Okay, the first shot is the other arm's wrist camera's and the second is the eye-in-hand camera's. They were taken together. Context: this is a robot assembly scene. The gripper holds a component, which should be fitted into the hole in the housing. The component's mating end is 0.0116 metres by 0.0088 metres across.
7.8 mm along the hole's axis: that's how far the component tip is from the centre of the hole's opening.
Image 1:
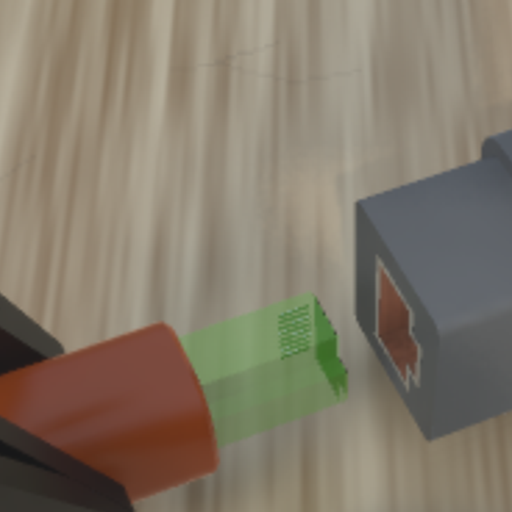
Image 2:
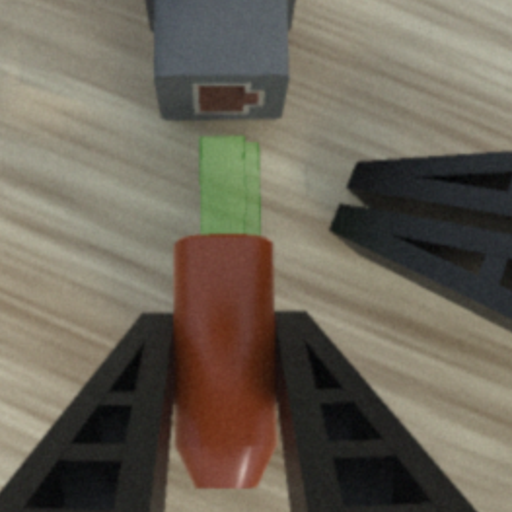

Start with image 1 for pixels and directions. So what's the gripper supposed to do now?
It's lined up and straight, so slide it straight in.
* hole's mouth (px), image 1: (393, 324)
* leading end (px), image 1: (326, 347)
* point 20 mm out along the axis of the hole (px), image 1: (218, 387)
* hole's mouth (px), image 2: (221, 98)
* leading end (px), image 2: (222, 146)
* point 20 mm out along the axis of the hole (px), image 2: (223, 225)
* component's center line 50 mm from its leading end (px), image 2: (226, 482)
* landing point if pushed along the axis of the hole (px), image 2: (221, 98)
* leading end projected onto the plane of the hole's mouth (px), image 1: (393, 323)
